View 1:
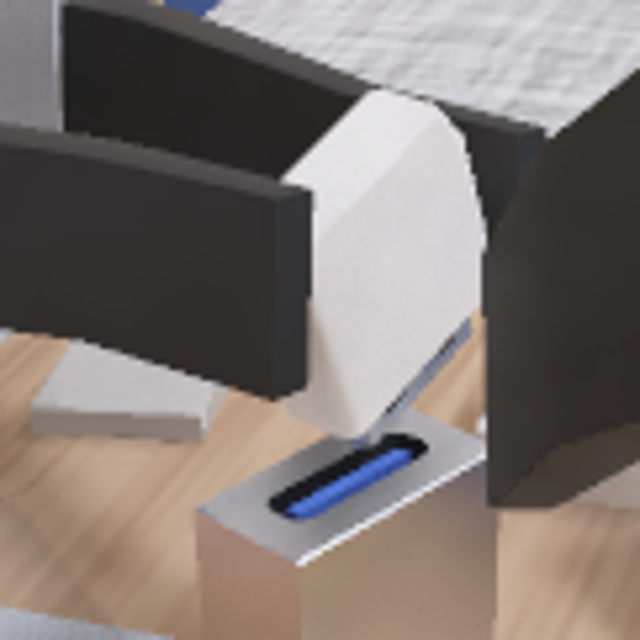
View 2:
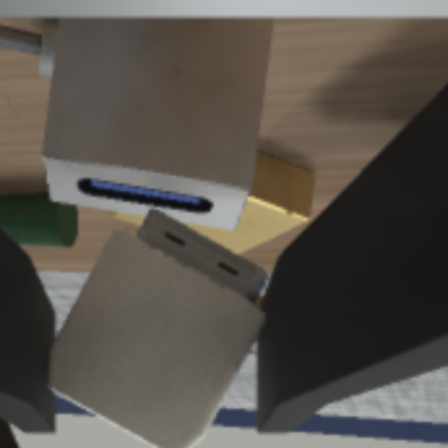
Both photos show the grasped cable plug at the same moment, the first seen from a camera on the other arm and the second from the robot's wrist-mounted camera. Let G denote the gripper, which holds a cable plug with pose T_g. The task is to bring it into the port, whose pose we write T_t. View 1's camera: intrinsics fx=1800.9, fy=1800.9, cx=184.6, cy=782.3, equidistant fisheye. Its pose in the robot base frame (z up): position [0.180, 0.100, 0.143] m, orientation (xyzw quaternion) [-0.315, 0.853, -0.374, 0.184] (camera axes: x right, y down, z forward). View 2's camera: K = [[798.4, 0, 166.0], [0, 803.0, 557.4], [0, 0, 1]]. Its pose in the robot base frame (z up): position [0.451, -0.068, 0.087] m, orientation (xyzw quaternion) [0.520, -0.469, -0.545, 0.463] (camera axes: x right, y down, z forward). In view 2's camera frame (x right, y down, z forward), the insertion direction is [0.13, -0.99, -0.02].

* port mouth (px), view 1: (349, 474)
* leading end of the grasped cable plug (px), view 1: (404, 380)
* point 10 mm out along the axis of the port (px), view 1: (347, 405)
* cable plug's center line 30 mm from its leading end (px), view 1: (353, 210)
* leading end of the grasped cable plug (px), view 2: (209, 244)
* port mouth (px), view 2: (145, 196)
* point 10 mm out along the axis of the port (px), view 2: (138, 250)
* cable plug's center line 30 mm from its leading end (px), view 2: (131, 390)
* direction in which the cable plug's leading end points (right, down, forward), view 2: [0.48, -0.87, -0.08]
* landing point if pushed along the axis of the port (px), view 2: (214, 202)
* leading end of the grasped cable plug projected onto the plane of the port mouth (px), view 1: (404, 431)
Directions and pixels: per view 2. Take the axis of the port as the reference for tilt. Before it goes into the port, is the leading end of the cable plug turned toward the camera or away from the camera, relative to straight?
toward
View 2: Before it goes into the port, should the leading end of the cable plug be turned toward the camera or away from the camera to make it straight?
away
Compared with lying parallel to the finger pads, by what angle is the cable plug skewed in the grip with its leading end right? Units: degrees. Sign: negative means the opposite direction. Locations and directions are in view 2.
29
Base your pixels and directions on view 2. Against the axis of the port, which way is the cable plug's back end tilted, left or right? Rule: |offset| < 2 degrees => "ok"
left
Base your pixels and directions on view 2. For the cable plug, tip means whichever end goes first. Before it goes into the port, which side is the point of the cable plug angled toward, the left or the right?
It's angled toward the right.
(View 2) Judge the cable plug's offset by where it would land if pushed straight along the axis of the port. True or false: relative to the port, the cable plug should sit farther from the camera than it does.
True
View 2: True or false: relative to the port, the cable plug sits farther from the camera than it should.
False
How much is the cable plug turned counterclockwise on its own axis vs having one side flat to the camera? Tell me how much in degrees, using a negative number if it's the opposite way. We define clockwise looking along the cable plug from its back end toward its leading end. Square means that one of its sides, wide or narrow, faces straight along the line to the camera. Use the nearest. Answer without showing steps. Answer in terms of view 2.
7
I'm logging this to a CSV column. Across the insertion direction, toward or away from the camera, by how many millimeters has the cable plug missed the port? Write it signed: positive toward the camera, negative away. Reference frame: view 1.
-10.8
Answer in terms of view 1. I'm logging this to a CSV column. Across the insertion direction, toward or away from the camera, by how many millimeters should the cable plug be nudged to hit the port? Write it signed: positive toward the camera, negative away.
10.8
